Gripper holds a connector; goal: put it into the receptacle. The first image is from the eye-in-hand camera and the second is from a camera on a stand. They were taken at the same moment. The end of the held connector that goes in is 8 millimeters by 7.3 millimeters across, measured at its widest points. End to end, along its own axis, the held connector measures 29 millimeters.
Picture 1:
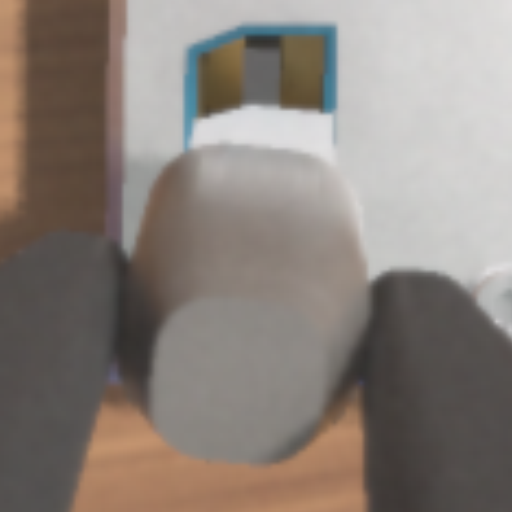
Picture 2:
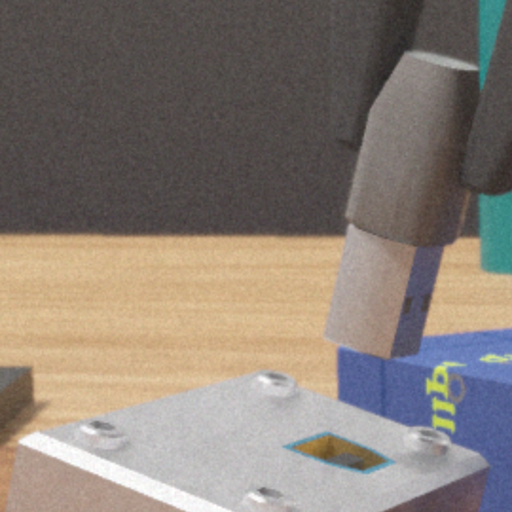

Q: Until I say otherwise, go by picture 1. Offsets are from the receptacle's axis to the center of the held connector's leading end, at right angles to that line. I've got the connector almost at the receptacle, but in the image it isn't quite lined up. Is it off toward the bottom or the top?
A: bottom
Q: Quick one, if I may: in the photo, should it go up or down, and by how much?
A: Up, 1.4 mm
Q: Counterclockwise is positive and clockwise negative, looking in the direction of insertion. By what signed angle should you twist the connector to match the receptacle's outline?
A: +6°
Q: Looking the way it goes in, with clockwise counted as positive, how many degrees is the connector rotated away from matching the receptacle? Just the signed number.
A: +6
